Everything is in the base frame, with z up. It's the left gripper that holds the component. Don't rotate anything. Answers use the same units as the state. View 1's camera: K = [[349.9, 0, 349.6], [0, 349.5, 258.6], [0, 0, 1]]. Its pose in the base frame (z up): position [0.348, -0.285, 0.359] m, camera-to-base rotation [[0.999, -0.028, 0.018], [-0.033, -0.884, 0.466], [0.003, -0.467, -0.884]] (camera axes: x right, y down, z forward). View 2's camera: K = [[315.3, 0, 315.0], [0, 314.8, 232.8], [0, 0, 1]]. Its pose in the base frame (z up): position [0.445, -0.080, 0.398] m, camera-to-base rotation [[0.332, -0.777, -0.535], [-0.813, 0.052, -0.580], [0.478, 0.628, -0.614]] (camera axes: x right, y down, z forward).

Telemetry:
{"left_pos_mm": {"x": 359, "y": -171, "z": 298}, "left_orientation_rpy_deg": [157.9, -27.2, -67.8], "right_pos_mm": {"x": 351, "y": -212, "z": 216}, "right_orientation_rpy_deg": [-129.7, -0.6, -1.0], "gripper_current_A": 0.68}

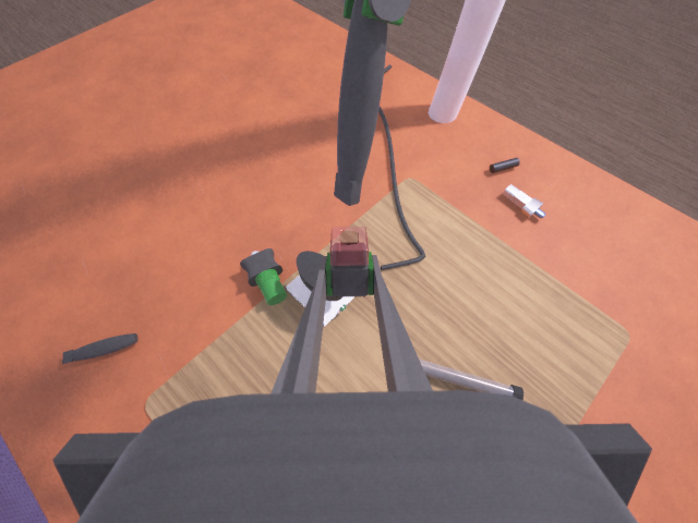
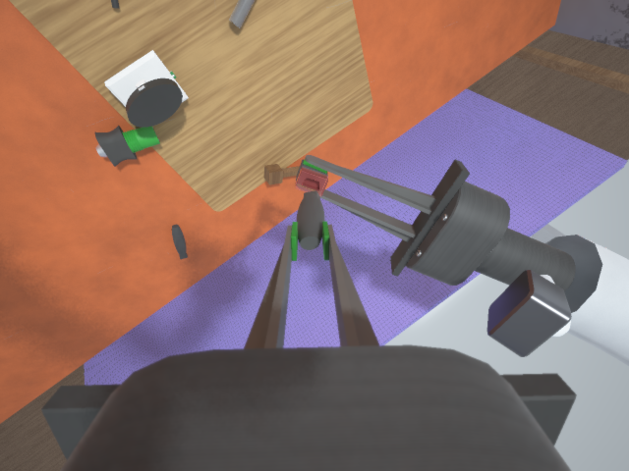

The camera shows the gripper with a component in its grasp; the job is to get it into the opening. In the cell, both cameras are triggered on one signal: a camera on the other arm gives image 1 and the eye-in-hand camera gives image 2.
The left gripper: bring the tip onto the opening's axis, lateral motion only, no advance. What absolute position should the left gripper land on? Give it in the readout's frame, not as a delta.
{"x": 359, "y": -171, "z": 298}

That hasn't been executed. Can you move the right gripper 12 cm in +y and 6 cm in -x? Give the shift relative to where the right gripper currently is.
{"x": -60, "y": 120, "z": 0}
